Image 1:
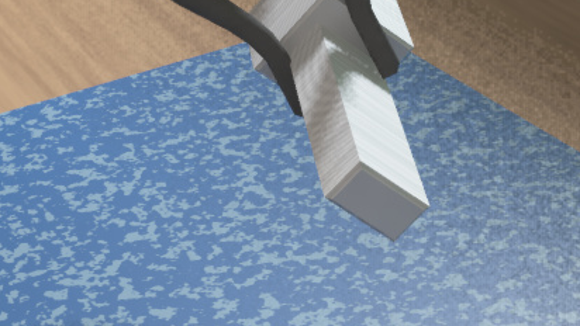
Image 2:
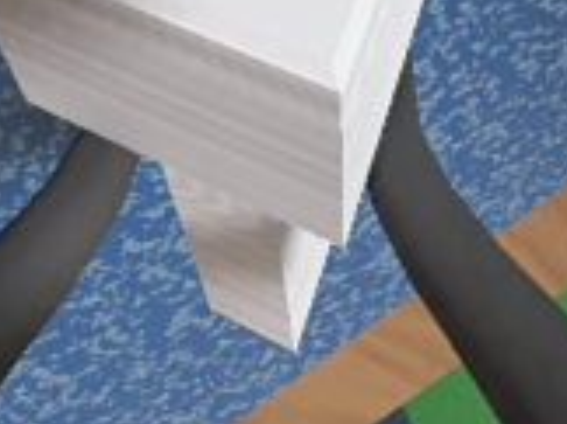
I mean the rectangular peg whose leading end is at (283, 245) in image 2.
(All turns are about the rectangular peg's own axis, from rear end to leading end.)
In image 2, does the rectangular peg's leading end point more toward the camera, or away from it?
Away
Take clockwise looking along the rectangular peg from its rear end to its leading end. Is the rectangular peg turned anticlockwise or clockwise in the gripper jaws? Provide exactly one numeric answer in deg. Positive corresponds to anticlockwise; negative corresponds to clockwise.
-22
